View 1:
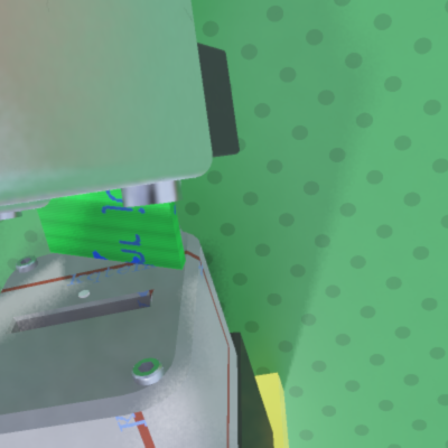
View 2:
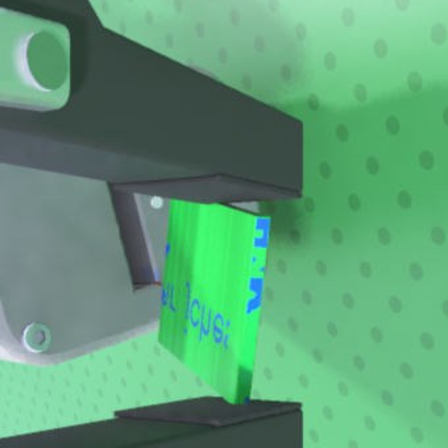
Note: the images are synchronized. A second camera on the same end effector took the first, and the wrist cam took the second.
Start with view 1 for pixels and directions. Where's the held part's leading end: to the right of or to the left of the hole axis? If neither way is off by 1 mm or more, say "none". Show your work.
Leading end at [115, 257], hole at [78, 312]
Gap along the axis ≈ 8.7 mm
Pushed straight in, it lands at [132, 300]
Its miss has a component of 53.8 px right
Scale that way ≈ 5.77 px/mm
Offset = 53.8 / 5.77 = 9.3 mm
Answer: Right
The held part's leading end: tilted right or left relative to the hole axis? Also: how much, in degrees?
Left, 4°
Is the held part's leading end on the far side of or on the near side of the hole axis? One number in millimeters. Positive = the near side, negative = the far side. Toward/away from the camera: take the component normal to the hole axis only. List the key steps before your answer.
View 1: leading end at [115, 257], hole at [78, 312]
View 2: leading end at [170, 266], hole at [127, 209]
Let g be the gap along the axis, d the offset away from view 1's camera, and s the offset to the right in view 1
s ≈ 9.3 mm
In view 1 it looks 6.0 mm out along the axis: 0.88 g + 0.48 d - 0.02 s = 6.0
In view 2 it looks 4.8 mm out along the axis: 0.46 g + 0.81 d + 0.35 s = 4.8
Solving: g = 8.7 mm, d = -3.0 mm
Answer: 3.0
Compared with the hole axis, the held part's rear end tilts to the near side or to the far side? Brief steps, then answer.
If it were straight, the held part would be seen about 64° from end-on
It's seen about 48° from end-on
Its rear end leans 64 - 48 = 16° to the near side, so its leading end points to the far side
Answer: Near side
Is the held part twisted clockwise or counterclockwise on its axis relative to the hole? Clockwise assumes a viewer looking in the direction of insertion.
Clockwise
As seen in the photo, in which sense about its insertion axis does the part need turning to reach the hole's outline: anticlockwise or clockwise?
anticlockwise
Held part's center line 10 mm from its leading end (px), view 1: [104, 212]
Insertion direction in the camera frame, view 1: [0.33, 0.90, 0.27]
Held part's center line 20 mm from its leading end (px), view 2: [217, 293]
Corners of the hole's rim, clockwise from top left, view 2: [96, 131], [118, 127], [157, 284], [136, 290]
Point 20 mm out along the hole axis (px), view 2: [191, 197]
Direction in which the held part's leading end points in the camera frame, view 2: [-0.39, -0.22, 0.90]
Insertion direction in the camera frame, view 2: [-0.56, 0.00, 0.83]
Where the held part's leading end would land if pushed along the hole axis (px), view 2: [143, 268]
